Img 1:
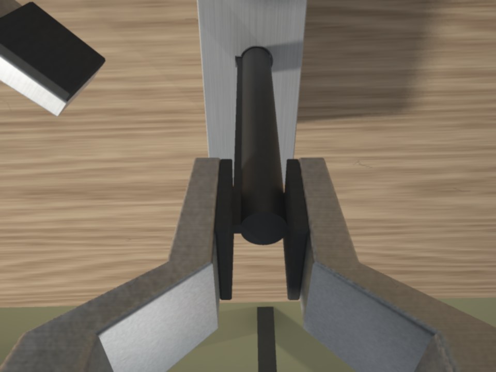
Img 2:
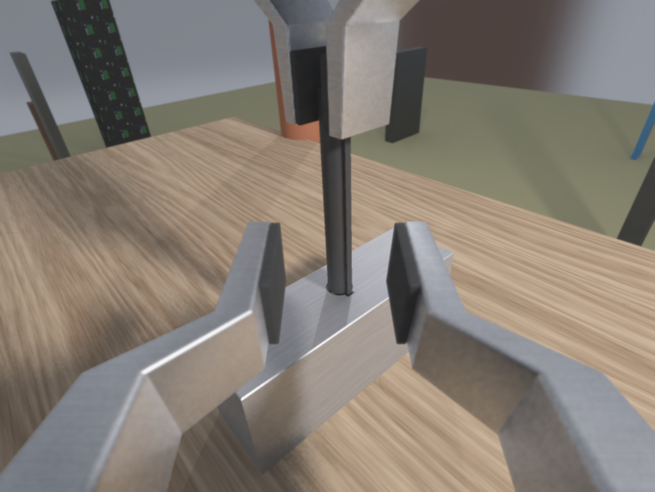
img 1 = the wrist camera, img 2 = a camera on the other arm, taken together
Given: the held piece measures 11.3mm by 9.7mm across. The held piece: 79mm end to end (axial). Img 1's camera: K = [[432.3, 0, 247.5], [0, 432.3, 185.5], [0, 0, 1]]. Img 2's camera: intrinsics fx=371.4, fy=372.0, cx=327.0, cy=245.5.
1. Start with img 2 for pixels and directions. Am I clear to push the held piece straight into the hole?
Yes. It's lined up and straight, so guide it straight in.
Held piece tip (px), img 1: [256, 61]
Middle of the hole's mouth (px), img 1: [256, 61]
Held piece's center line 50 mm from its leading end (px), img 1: [260, 146]
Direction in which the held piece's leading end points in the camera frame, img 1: [0.00, -0.65, 0.76]
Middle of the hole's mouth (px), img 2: [339, 286]
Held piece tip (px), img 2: [339, 286]
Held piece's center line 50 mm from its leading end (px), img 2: [335, 175]
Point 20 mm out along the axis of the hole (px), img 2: [338, 247]
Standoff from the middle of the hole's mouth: 0.2 mm
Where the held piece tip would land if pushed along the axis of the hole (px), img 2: [339, 286]
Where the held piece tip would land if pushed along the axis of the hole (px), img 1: [256, 61]
